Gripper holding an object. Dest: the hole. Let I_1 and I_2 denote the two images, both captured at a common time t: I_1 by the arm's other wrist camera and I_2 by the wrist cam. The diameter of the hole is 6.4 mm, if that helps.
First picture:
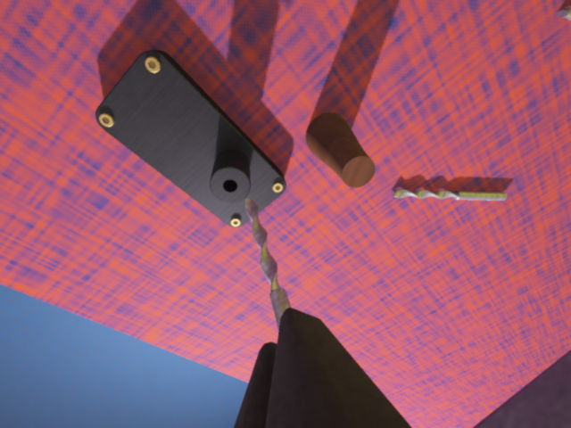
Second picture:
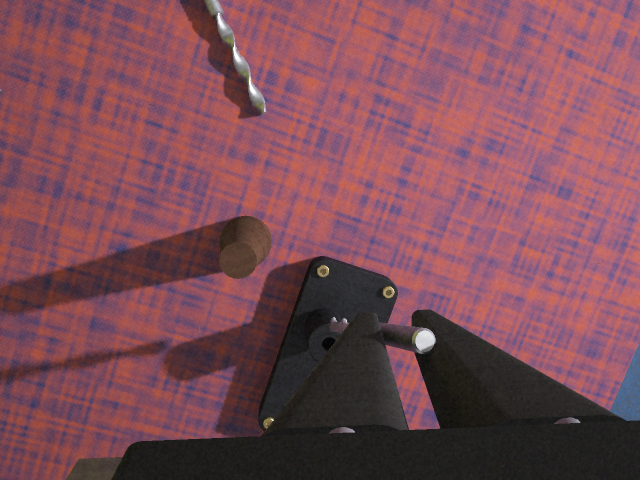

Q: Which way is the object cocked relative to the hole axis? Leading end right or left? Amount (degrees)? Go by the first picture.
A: left, 11.3 deg
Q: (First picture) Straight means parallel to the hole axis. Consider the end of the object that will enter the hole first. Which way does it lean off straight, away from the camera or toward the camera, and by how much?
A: Toward the camera, 13.5°
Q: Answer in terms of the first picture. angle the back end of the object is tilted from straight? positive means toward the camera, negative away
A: -13.5°
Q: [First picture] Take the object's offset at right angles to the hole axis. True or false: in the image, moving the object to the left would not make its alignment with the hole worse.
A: True
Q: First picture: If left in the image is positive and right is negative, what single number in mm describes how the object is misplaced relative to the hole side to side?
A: -9 mm
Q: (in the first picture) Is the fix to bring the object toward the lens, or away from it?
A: Toward the lens, 5 mm.
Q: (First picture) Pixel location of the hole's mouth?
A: (230, 186)
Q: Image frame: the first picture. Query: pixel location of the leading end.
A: (250, 201)
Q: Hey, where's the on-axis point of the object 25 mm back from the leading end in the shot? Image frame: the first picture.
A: (263, 246)
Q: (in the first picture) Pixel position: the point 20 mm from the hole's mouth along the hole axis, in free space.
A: (227, 210)
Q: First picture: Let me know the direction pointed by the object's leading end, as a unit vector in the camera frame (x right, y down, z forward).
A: [-0.29, -0.72, 0.64]
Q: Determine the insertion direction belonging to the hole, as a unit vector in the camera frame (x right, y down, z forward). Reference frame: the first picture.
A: [-0.13, -0.54, 0.83]
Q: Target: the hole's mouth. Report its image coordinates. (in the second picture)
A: (329, 344)
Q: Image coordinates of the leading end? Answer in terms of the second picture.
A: (333, 324)
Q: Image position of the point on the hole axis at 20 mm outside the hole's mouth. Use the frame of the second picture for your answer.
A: (336, 364)
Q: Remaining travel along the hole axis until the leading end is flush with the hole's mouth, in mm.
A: 4 mm
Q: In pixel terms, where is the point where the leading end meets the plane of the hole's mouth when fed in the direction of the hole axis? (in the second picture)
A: (331, 320)
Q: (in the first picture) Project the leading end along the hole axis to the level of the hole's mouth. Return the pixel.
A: (250, 196)
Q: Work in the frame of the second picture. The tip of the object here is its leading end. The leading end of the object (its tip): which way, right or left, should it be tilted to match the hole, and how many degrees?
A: Right, 12.4°
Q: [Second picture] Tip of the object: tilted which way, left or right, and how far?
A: 12.4° to the left
